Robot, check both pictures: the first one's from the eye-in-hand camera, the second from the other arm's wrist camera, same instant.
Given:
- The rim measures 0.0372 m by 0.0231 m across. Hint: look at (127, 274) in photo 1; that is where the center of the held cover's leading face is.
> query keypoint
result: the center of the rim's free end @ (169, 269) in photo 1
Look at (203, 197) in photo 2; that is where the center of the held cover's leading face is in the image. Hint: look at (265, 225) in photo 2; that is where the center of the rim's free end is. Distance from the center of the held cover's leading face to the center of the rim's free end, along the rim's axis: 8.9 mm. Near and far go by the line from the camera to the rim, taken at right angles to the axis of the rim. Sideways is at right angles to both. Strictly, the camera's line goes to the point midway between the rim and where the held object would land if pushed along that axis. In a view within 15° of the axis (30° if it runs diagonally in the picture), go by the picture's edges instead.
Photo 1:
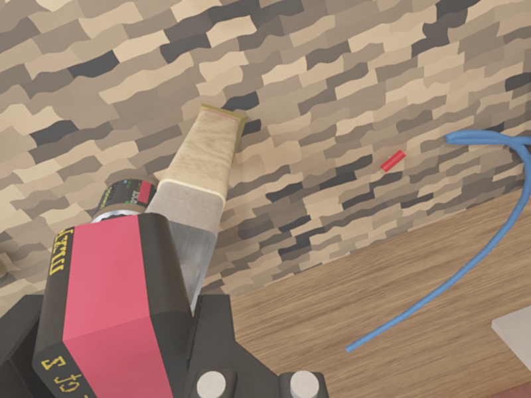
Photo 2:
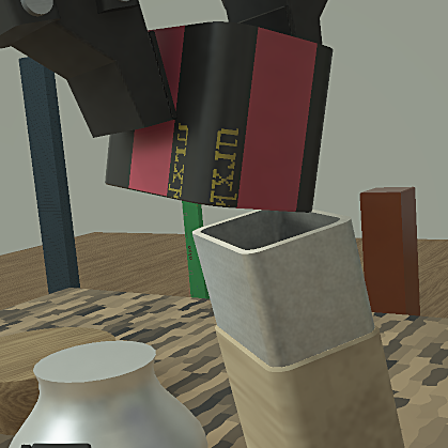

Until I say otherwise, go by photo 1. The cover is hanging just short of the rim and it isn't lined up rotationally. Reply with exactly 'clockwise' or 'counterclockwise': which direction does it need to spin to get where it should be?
clockwise
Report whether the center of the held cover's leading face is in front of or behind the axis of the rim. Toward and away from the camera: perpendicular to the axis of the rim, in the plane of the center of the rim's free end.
in front
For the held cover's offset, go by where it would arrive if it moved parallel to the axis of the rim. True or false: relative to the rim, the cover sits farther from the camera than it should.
False
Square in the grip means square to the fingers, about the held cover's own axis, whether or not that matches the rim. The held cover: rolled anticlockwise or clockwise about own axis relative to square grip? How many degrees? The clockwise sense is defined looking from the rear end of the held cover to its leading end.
1° clockwise
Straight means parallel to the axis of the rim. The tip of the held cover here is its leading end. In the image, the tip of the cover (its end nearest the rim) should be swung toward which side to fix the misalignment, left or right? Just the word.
right
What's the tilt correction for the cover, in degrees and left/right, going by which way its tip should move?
22° right
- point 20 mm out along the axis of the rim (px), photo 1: (151, 320)
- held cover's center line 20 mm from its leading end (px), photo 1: (132, 336)
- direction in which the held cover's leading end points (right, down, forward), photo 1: [-0.36, -0.57, 0.74]
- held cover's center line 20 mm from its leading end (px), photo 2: (214, 98)
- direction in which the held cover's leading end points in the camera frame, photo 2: [-0.12, 0.99, 0.11]
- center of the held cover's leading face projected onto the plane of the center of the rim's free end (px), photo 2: (214, 238)
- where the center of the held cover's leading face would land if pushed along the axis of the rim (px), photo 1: (137, 254)
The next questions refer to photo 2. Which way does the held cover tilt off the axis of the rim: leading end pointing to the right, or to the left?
left
